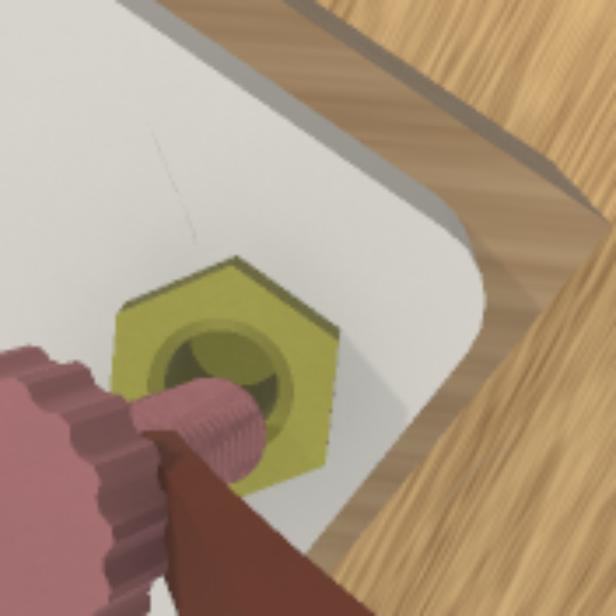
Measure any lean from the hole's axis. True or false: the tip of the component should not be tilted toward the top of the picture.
False
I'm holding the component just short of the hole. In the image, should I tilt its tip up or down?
Up
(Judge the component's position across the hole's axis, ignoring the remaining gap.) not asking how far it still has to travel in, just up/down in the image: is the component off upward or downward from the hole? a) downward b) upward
a
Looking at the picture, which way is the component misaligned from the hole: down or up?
Down
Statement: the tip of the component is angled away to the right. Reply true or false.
true
